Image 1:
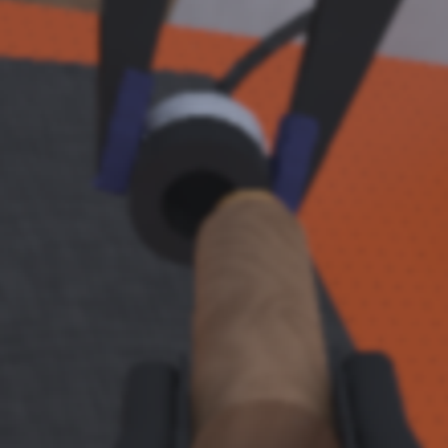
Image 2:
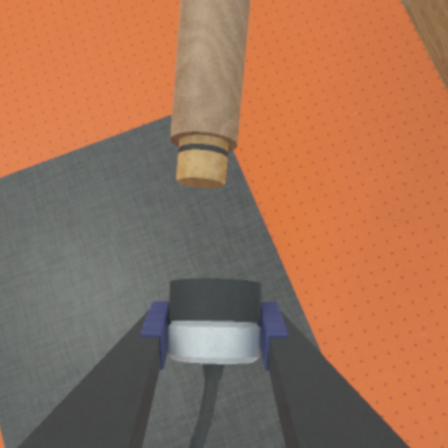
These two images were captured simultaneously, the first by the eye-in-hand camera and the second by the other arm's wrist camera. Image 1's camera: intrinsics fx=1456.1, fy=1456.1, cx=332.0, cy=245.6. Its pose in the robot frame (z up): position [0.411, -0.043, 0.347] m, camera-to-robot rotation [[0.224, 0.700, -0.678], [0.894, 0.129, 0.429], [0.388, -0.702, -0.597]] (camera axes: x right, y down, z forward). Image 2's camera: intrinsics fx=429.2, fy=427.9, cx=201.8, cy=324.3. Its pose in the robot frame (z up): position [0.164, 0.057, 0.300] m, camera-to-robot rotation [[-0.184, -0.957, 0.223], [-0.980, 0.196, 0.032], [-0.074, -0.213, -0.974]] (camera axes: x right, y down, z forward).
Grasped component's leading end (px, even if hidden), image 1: x=251, y=225
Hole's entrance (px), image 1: x=201, y=205
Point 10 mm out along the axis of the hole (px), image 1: x=202, y=230
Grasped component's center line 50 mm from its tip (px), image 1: x=258, y=352
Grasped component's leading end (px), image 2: x=200, y=183
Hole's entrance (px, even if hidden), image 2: x=215, y=283
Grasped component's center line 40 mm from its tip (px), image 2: x=212, y=33
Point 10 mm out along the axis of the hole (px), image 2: x=216, y=251
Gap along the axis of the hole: 27.2 mm
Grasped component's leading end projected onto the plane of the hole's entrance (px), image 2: x=198, y=278
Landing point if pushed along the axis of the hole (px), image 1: x=244, y=157

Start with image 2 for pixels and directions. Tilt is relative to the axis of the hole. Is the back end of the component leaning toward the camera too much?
Yes

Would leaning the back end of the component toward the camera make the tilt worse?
Yes

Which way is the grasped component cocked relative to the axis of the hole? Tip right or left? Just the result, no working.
Left

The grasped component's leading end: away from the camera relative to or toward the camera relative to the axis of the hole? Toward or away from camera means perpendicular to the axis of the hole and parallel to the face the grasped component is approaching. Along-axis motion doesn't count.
Toward

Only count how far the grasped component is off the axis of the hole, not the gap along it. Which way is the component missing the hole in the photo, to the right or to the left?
It's missing it to the left.

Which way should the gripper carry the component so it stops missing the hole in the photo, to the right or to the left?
It should carry it to the right.
